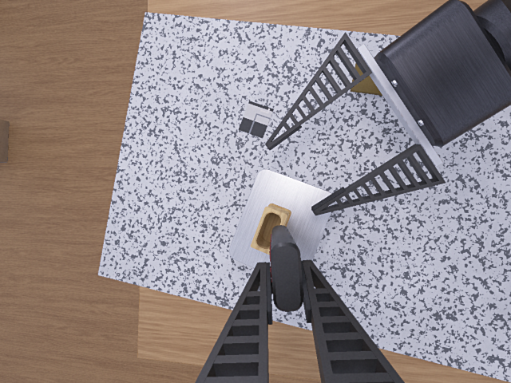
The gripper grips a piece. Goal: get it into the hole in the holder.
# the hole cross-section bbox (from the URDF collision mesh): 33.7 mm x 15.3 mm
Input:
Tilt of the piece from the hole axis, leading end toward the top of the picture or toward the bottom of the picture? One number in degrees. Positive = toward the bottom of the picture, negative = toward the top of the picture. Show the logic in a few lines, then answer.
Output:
Leading end at x=280, y=244
50 mm back along its center line: x=282, y=254
If it were straight, that would be at x=275, y=255
The difference has a component of 1.8 px toward the top of the picture
At about 1.45 px/mm, that's 1.8 / 1.45 = 1.2 mm
Its back end leans asin(1.2 / 50) = 1° that way, so its leading end points toward the bottom of the picture
Final answer: 1
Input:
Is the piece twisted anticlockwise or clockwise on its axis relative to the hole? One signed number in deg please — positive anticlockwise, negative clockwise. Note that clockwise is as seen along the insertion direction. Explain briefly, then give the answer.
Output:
Across its leading end, its midline runs from x=274, y=244 to x=287, y=243
Matched to the hole, that would run from x=274, y=241 to x=287, y=246
So it's rolled about 24° anticlockwise
Final answer: 24
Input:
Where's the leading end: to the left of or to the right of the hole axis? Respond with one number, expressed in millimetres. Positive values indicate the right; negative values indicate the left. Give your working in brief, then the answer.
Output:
Leading end at x=280, y=244, hole at x=268, y=230
Gap along the axis ≈ 11.5 mm
Pushed straight in, it lands at x=281, y=242
Its miss has a component of 13.3 px to the right
Scale that way ≈ 1.1 px/mm
Offset = 13.3 / 1.1 = 12.1 mm
Final answer: 12.1
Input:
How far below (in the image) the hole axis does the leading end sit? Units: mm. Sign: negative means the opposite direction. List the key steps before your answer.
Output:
Leading end at x=280, y=244, hole at x=268, y=230
Gap along the axis ≈ 11.5 mm
Pushed straight in, it lands at x=281, y=242
Its miss has a component of 10.8 px toward the bottom of the picture
Scale that way ≈ 1.11 px/mm
Offset = 10.8 / 1.11 = 9.7 mm
Final answer: 9.7
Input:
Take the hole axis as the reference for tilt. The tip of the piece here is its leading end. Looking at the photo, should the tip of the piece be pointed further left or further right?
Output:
It should be pointed further right.
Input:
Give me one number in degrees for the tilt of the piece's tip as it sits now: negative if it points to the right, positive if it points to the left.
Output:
+6°
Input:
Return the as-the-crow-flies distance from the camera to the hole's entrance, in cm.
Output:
26.9 cm
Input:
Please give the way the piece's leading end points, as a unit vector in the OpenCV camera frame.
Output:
[0.06, 0.04, 1.00]
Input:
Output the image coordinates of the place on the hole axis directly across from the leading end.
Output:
x=267, y=232
